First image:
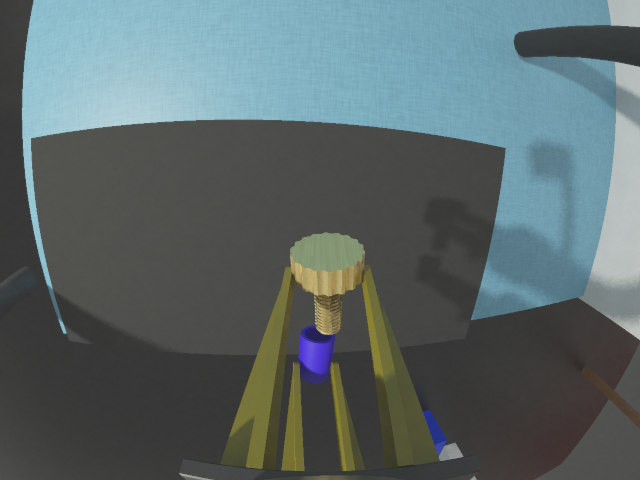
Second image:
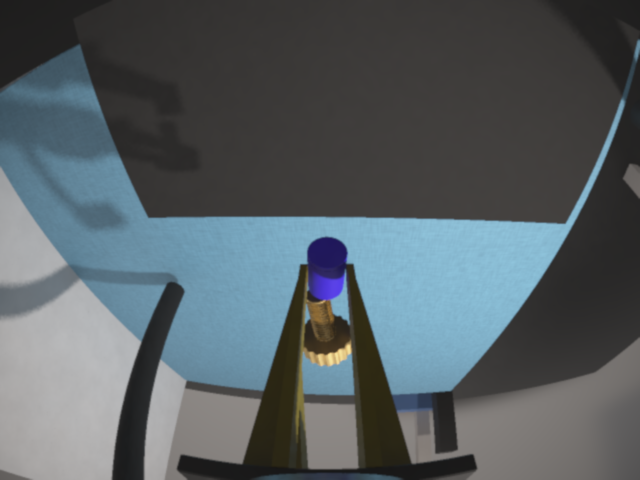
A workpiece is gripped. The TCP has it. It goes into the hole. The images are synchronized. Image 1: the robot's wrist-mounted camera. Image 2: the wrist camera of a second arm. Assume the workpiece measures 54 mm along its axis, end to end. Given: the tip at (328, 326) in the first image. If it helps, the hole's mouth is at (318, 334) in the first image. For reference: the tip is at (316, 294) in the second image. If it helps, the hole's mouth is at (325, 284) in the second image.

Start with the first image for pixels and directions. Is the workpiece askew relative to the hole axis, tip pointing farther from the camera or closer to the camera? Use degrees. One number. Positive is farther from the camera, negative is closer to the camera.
+16
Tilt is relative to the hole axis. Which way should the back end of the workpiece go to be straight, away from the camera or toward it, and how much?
Away from the camera, 16 degrees.
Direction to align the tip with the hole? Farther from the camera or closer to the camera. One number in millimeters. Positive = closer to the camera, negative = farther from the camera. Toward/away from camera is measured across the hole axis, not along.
-1.5
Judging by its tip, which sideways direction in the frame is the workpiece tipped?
Right
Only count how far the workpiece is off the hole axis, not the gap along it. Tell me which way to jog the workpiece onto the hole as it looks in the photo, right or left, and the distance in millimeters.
Left, 5.7 millimeters
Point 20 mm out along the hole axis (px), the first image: (321, 306)
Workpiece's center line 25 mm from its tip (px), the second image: (322, 319)
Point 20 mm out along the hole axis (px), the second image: (324, 300)
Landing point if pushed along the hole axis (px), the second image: (316, 287)
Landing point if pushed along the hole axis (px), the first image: (327, 336)
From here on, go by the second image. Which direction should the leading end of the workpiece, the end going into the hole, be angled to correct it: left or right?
right
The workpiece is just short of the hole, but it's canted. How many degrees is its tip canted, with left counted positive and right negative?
+9°
